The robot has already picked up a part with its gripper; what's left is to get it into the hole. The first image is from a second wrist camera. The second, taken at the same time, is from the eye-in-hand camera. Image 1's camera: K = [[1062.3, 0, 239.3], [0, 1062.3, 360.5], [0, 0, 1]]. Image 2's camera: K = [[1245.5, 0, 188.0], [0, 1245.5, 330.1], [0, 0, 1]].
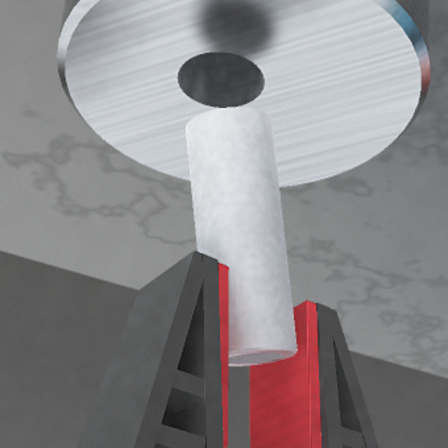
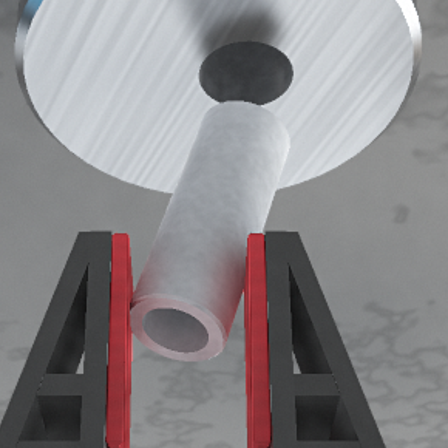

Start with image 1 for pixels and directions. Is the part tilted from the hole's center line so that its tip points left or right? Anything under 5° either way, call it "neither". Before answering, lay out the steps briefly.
Tip at (228, 124)
20 mm back along its center line: (250, 331)
If it were straight, that would be at (216, 314)
The difference has a component of 36.4 px right
At about 11.18 px/mm, that's 36.4 / 11.18 = 3.3 mm
Its back end leans asin(3.3 / 20) = 9° that way, so its tip points left
Final answer: Left
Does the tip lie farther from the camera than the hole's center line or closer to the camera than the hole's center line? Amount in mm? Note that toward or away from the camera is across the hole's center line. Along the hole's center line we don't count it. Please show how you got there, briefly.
Image 1: tip at (228, 124), hole at (221, 80)
Image 2: tip at (244, 136), hole at (245, 75)
Let g be the gap along the axis, d the offset away from image 1's camera, and s the offset to the right in image 1
s ≈ 1.0 mm
In image 1 it looks 4.0 mm out along the axis: 0.79 g + 0.62 d = 4.0
In image 2 it looks 5.3 mm out along the axis: 0.73 g - 0.58 d + 0.36 s = 5.3
Solving: g = 5.9 mm, d = -1.1 mm
Final answer: Closer, 1.1 mm
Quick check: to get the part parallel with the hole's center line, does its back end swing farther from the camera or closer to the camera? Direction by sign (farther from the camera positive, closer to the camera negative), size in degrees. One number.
-14
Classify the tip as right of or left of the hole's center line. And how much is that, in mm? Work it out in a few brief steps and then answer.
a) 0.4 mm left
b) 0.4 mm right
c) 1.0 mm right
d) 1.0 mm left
Tip at (228, 124), hole at (221, 80)
Gap along the axis ≈ 5.9 mm
Pushed straight in, it lands at (232, 74)
Its miss has a component of 10.5 px right
Scale that way ≈ 10.27 px/mm
Offset = 10.5 / 10.27 = 1.0 mm
Final answer: c
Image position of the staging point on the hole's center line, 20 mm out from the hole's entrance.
(208, 260)
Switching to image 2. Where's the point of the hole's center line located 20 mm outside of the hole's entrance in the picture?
(251, 256)
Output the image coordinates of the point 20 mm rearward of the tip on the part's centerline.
(184, 306)
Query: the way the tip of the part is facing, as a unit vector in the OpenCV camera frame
[0.27, -0.76, 0.59]
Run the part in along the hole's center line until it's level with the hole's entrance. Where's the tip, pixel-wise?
(243, 87)
